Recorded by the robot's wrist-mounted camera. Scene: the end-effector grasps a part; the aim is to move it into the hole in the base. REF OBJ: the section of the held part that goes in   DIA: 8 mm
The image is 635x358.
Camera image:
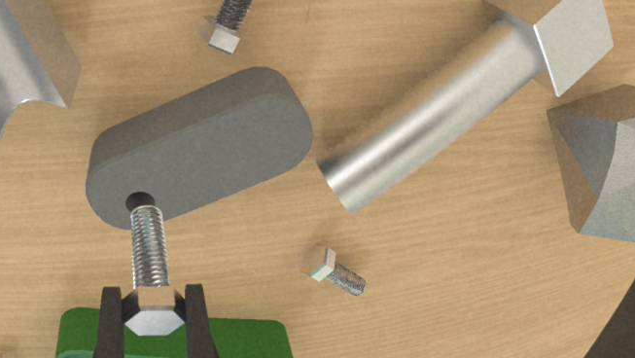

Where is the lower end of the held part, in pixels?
[146, 214]
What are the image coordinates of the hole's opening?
[140, 203]
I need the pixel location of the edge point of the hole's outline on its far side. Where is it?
[140, 215]
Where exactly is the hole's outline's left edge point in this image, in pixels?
[125, 203]
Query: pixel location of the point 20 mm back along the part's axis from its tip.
[151, 283]
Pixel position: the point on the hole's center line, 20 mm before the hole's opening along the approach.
[140, 249]
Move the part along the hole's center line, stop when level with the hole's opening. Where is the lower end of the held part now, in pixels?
[146, 166]
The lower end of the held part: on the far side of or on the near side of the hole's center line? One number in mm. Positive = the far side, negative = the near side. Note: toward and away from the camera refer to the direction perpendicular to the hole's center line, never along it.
-12.9
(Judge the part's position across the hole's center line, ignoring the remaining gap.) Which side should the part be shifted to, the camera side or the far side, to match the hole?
The far side, 12.9 mm.
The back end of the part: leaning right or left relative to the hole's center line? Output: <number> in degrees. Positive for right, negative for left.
2.8
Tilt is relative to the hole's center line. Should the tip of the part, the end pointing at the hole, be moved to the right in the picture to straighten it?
Yes
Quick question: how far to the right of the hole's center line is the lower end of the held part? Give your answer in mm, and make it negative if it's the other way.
1.6
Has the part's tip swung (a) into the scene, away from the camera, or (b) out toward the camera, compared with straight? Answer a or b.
b
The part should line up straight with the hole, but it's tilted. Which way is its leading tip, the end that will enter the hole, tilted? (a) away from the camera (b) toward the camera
b
